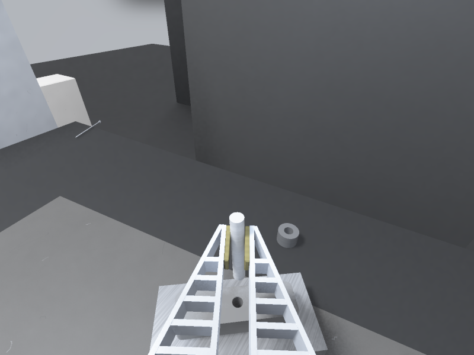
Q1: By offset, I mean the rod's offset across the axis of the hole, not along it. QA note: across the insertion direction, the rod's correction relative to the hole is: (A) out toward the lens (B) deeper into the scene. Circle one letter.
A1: B
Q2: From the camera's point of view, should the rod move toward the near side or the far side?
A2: Toward the far side.
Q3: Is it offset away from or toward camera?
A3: Toward
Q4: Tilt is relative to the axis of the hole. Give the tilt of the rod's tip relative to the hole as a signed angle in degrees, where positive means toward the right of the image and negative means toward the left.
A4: +3°
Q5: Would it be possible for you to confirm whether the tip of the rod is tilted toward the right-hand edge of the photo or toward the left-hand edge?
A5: It is tilted toward the right-hand edge.
